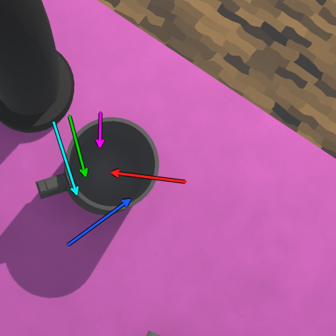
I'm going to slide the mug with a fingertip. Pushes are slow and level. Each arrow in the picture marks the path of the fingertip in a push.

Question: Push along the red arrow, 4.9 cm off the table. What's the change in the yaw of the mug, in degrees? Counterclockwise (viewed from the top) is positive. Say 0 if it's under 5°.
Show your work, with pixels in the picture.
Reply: The push goes from (184, 181) to (112, 172).
In the picture, it goes mostly left.
The center of mass is at (101, 172).
The push's line passes through the center of mass.
Pushing left, through the center of mass, slides it with almost no turn.
Answer: 0
